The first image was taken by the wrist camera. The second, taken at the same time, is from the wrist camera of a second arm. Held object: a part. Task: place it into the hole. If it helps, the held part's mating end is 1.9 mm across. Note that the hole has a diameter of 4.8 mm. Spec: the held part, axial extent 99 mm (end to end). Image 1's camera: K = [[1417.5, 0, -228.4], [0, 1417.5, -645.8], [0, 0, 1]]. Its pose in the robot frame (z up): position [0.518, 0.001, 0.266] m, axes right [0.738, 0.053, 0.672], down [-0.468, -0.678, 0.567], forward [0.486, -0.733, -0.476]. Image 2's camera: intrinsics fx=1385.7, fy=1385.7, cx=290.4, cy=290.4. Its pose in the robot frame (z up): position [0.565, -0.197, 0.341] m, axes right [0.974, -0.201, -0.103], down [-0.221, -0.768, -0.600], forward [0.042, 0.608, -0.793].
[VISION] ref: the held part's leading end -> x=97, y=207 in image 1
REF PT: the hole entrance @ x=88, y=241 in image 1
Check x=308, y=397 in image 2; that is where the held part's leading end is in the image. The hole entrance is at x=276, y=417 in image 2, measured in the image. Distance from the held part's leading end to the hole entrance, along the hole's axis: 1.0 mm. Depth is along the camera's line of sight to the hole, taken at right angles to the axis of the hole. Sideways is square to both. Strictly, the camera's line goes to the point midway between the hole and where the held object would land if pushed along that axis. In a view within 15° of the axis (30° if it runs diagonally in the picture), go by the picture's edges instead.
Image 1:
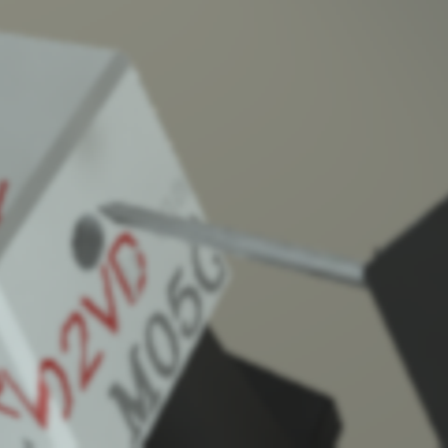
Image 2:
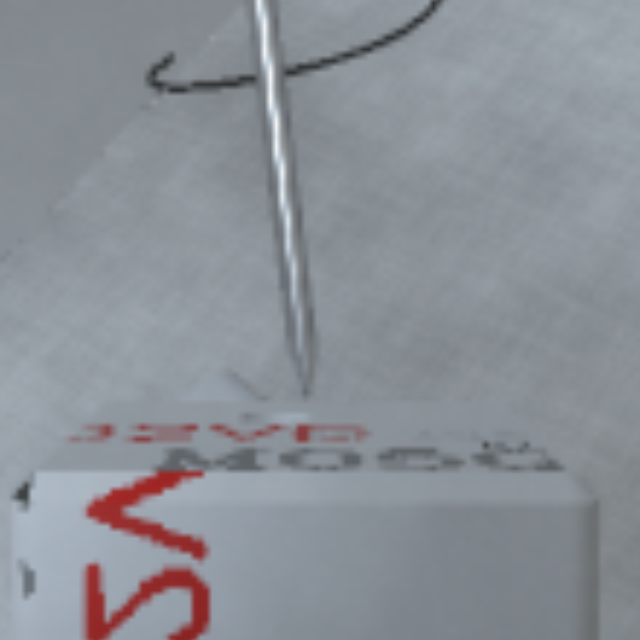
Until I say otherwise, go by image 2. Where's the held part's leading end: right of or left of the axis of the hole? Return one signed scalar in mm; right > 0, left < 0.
2.0
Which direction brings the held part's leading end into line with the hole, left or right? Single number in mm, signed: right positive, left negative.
-2.0
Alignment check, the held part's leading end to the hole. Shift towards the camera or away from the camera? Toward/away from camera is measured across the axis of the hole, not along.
towards
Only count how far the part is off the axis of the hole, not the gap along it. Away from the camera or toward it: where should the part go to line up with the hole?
Toward it
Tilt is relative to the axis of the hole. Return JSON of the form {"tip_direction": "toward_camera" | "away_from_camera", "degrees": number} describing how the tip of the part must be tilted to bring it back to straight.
{"tip_direction": "away_from_camera", "degrees": 8.8}
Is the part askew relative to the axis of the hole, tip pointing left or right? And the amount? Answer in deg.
right, 6.8°
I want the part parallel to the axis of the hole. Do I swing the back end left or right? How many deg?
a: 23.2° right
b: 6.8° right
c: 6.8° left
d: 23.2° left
b
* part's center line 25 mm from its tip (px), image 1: x=306, y=260
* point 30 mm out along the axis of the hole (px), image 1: x=394, y=328
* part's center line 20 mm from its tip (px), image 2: x=271, y=83
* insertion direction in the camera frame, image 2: [0.00, 1.00, 0.06]
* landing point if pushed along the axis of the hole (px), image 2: x=308, y=412
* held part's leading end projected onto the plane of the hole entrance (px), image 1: x=89, y=205
